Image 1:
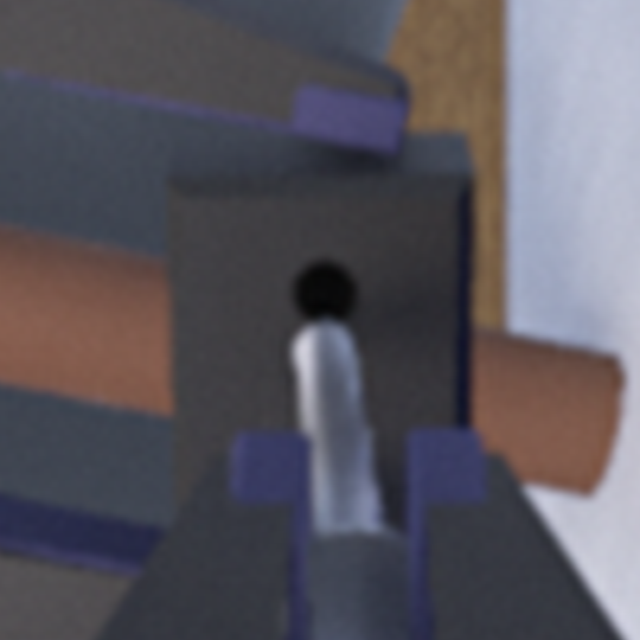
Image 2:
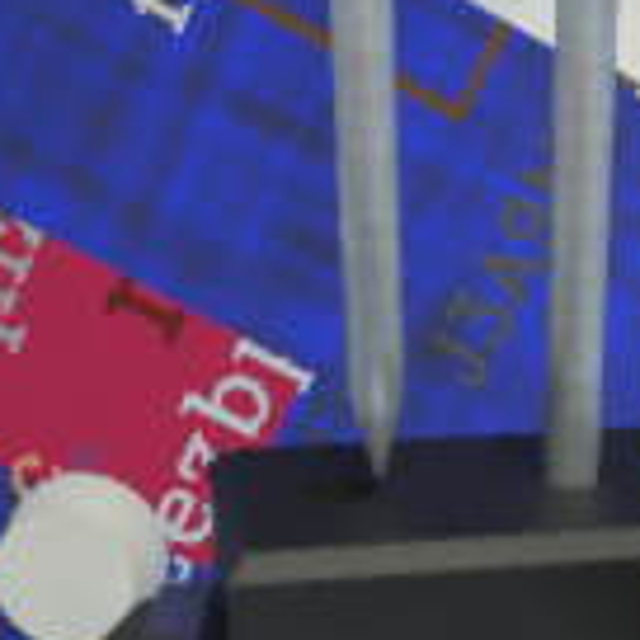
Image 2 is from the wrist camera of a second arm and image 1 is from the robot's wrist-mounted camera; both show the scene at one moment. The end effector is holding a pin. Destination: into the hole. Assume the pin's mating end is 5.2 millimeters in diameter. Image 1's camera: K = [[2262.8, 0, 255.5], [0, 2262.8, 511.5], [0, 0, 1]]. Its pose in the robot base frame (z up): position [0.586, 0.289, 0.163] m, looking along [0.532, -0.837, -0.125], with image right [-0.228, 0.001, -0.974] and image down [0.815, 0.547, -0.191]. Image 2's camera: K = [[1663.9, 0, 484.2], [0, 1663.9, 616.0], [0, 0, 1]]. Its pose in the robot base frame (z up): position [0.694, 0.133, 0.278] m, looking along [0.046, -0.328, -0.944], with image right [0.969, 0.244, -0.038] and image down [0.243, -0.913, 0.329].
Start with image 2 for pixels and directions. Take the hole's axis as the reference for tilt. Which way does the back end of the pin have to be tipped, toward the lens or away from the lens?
Toward the lens

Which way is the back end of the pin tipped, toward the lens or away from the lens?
Away from the lens

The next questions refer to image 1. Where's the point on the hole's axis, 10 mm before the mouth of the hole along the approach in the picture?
[323, 318]

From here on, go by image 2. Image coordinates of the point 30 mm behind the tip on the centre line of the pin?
[366, 132]

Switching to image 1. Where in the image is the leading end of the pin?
[322, 331]

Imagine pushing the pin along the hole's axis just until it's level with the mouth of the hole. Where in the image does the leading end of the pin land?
[323, 327]

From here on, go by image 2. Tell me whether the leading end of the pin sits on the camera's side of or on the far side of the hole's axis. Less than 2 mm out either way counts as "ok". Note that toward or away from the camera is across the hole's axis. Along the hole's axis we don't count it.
ok

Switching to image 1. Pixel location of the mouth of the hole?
[325, 293]

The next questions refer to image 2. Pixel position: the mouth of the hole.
[340, 489]

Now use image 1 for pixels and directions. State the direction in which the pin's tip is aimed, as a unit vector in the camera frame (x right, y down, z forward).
[0.00, -0.31, 0.95]

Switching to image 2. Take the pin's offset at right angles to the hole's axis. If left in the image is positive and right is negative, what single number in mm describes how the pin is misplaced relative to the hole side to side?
-3.5 mm

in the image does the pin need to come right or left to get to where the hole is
left

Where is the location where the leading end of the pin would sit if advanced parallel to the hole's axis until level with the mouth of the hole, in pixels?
[378, 487]

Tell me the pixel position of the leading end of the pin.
[378, 474]

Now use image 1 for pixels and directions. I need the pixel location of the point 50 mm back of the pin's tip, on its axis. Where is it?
[341, 483]
